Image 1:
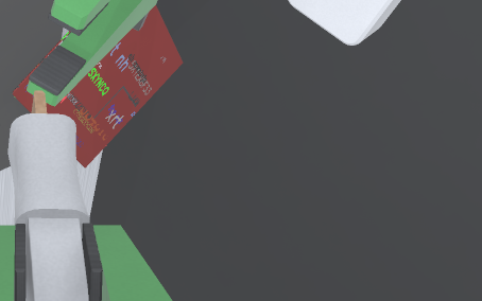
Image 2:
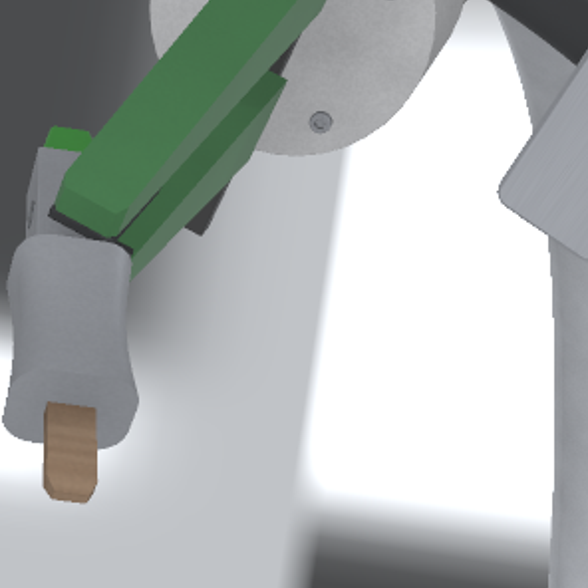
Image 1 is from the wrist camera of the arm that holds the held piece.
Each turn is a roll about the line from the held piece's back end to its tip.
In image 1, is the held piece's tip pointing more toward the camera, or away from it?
Away
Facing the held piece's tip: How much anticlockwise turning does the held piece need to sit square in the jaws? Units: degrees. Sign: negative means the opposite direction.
-5
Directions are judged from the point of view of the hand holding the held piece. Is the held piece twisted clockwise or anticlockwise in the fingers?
Clockwise
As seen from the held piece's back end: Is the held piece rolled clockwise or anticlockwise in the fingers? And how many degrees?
5° clockwise
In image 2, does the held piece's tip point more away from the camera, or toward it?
Toward
